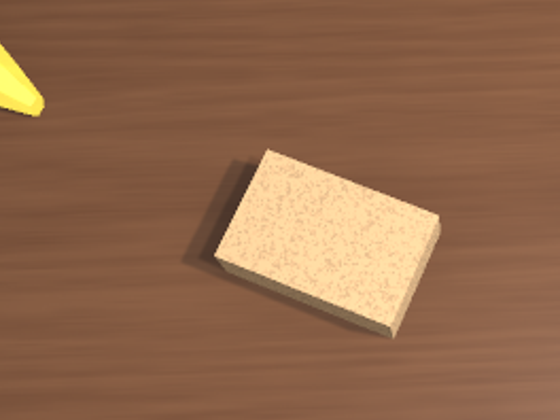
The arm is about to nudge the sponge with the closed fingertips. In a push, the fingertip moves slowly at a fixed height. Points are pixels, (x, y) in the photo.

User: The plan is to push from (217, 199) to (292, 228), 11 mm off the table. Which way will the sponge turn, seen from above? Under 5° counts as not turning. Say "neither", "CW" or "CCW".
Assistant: neither
